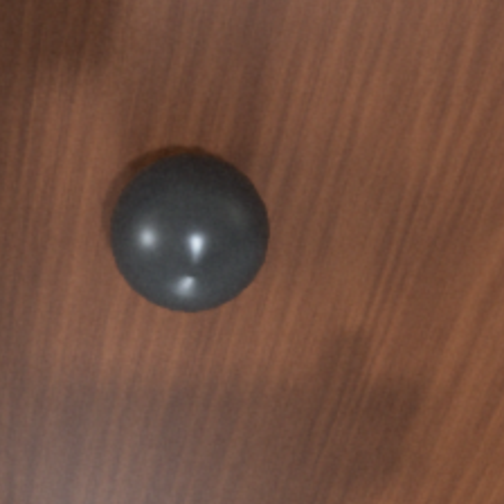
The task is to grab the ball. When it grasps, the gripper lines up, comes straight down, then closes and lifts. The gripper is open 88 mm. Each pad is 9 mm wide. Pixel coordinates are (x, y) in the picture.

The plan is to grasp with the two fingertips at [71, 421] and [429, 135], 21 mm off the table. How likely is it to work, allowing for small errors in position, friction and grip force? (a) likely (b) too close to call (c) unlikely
c
